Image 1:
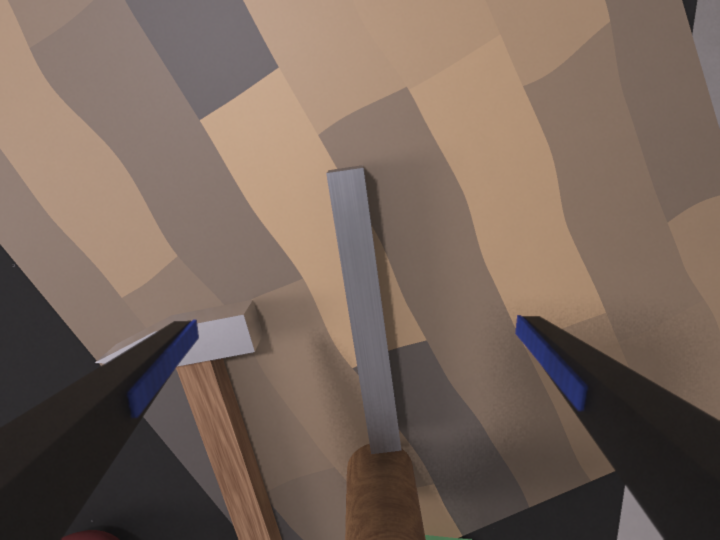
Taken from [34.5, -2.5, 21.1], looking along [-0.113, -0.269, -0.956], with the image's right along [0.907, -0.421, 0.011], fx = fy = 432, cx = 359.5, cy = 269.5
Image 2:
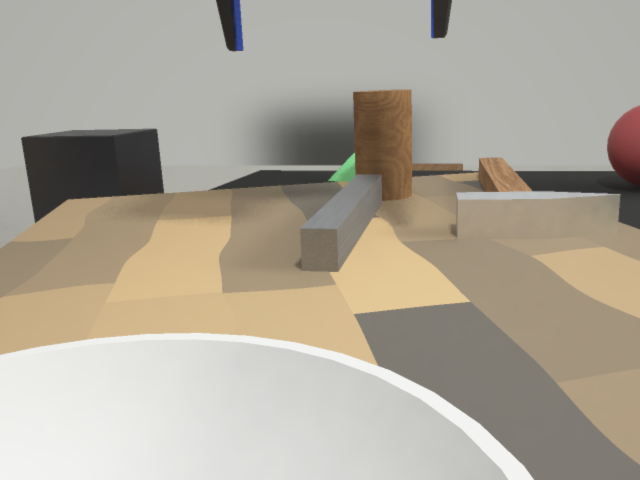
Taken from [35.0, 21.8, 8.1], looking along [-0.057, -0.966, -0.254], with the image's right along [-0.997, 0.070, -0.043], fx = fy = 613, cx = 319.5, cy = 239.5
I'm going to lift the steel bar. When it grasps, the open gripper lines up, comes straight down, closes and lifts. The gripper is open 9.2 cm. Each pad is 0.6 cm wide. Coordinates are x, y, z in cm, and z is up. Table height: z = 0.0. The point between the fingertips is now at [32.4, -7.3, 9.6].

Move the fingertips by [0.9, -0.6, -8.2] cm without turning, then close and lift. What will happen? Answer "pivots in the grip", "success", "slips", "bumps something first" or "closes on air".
success

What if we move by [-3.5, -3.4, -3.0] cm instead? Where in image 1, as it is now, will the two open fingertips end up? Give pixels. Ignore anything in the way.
[193, 404] and [431, 401]

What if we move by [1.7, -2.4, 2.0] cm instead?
[279, 414] and [638, 408]
